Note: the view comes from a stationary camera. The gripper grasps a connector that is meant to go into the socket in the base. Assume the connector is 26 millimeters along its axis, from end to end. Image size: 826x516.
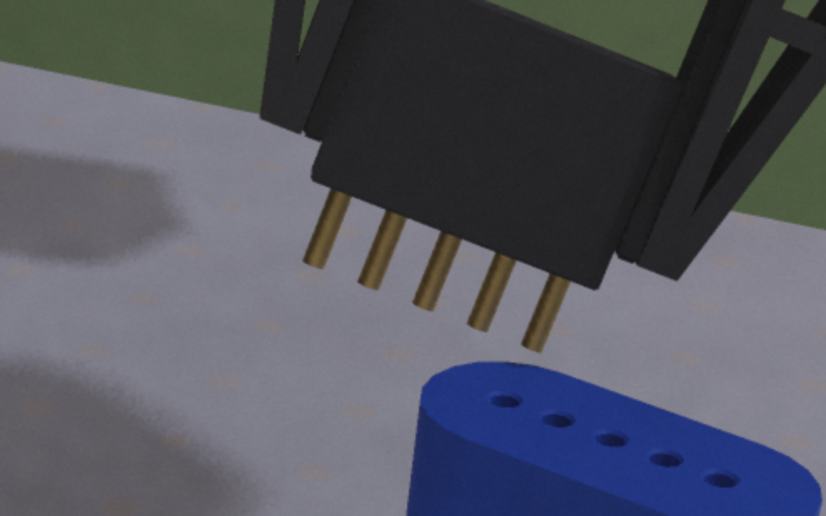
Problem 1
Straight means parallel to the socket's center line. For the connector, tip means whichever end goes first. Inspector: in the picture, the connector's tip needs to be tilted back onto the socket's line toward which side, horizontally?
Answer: Right

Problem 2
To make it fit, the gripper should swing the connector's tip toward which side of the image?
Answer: Right

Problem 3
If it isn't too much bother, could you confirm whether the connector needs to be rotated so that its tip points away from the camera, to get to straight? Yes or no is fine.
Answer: Yes

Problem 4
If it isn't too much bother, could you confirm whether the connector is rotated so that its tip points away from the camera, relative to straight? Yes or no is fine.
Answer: No

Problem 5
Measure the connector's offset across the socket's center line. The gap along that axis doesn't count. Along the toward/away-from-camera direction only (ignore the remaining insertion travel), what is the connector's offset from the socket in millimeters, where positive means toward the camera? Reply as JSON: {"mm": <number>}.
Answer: {"mm": -11.4}

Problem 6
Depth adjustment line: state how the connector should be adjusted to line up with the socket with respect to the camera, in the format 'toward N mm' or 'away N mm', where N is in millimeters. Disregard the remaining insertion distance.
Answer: toward 11.4 mm

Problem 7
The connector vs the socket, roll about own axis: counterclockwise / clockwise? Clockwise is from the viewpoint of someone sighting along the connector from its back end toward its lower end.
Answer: Counterclockwise

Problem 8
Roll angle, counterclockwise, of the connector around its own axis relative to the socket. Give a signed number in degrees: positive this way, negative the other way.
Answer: 29.2
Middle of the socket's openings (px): [610, 437]
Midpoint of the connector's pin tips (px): [422, 306]
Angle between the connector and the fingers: 0.0°
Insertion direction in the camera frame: [-0.12, 0.90, 0.42]
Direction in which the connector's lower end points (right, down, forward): [-0.37, 0.92, 0.16]
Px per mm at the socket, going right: 12.0
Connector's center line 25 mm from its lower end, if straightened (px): [455, 33]
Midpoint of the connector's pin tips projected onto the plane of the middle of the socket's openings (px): [417, 350]
